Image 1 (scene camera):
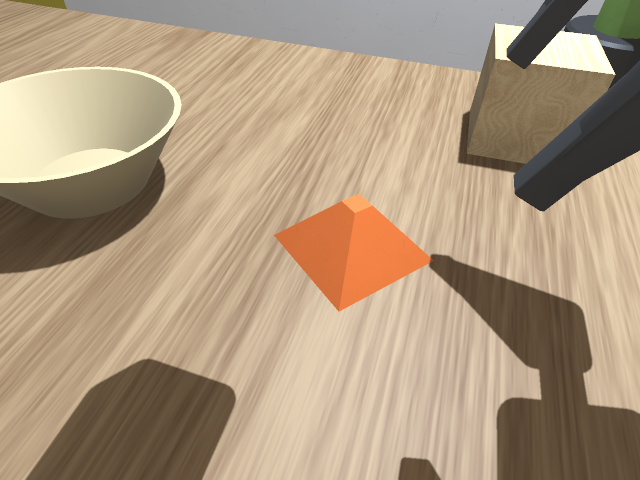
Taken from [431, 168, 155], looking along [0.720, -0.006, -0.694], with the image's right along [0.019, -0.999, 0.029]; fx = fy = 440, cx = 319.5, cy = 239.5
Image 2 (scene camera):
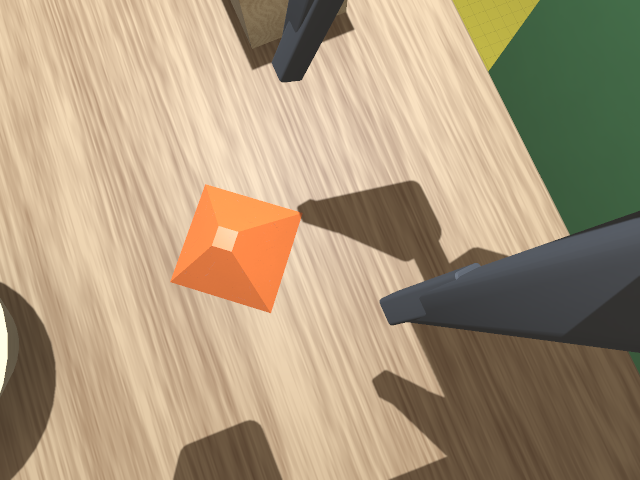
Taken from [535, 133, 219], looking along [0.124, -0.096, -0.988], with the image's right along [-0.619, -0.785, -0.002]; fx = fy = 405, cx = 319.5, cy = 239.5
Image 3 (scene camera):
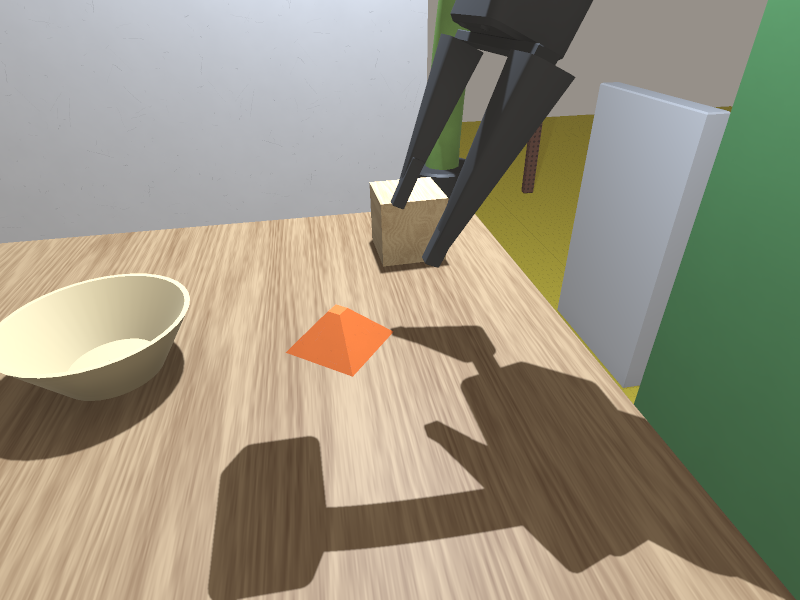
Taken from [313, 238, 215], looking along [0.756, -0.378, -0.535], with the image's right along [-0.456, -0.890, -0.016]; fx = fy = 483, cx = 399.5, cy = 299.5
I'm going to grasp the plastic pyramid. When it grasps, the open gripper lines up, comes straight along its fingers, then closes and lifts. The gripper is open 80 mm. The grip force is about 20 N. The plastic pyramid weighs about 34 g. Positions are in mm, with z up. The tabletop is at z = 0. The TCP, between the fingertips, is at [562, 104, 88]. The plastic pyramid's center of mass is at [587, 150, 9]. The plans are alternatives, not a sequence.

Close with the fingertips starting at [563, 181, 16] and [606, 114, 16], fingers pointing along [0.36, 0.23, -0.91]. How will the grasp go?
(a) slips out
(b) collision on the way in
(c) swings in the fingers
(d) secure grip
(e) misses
a

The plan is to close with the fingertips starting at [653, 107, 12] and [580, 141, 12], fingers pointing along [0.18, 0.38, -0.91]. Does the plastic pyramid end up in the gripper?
No
